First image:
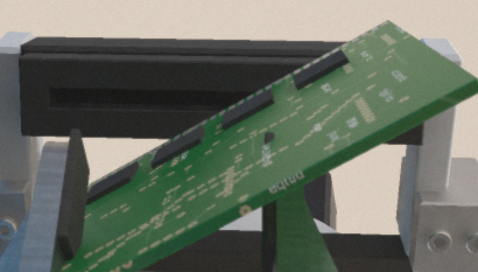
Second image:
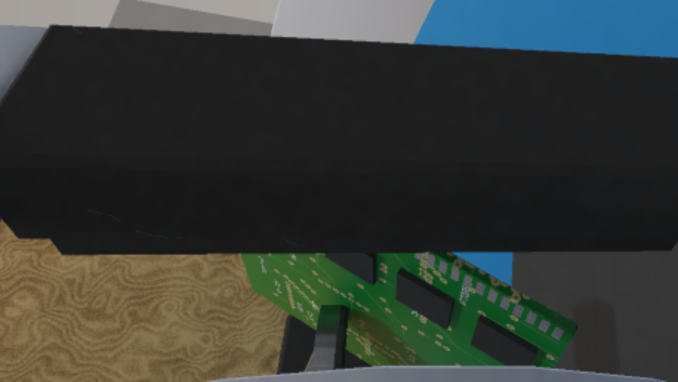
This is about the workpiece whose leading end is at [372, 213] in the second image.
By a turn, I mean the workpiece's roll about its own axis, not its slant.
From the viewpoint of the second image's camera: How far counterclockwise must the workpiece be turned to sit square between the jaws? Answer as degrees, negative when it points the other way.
30

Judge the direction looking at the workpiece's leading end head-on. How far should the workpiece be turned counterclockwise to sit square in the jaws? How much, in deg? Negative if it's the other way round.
30
